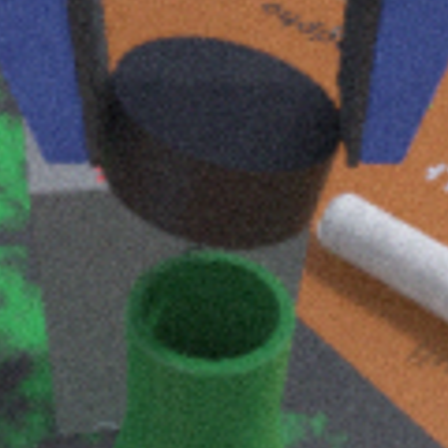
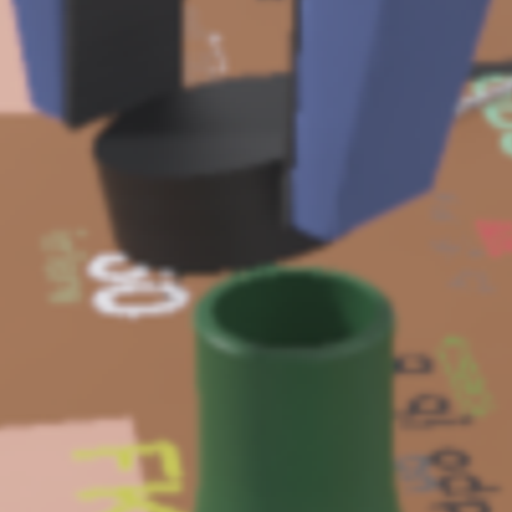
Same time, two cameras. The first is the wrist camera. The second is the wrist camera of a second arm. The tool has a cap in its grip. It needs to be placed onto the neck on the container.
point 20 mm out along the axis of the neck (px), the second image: (291, 150)
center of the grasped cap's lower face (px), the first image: (210, 177)
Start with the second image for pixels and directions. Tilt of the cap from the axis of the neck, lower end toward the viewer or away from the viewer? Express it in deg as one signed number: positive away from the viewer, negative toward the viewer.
-3.5
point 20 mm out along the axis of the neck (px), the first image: (219, 191)
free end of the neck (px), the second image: (294, 309)
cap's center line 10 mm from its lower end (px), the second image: (227, 134)
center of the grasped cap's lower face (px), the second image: (246, 220)
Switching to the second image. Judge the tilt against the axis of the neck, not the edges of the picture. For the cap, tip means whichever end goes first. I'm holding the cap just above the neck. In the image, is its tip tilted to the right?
Yes
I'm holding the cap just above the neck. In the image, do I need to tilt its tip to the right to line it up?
No
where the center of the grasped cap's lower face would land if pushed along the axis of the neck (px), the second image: (249, 340)
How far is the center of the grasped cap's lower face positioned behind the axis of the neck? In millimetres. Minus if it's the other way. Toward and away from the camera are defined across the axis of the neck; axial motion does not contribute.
-7.2
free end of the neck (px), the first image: (210, 308)
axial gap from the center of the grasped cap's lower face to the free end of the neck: 15.0 mm
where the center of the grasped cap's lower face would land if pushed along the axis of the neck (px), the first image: (204, 262)
